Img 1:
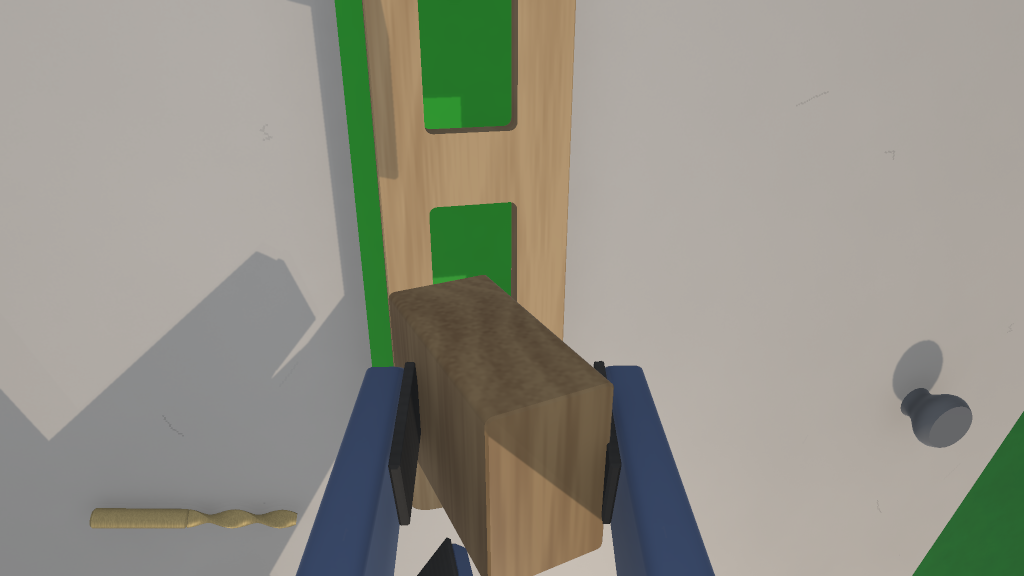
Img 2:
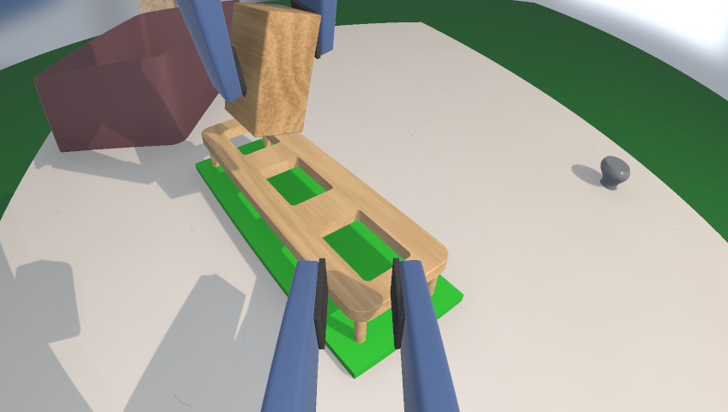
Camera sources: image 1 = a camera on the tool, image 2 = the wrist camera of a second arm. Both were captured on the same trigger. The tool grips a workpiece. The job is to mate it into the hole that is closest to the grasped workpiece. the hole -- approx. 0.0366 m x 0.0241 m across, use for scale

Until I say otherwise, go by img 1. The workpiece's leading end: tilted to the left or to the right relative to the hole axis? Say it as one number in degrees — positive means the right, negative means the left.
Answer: -12.5

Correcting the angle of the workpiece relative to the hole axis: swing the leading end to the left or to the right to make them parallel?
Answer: right
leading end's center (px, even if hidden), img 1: (442, 354)
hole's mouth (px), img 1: (475, 267)
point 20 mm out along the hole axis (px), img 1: (489, 297)
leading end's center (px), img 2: (261, 119)
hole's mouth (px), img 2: (294, 179)
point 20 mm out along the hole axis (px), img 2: (291, 145)
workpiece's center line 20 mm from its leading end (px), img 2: (266, 75)
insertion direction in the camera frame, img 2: [-0.02, 0.76, 0.65]
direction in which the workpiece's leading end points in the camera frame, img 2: [-0.20, 0.83, 0.53]
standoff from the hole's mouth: 40.1 mm
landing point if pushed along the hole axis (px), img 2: (272, 192)
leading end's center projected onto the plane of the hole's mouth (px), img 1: (422, 282)

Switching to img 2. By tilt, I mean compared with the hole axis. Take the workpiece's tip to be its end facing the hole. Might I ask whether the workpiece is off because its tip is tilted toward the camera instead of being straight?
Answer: Yes
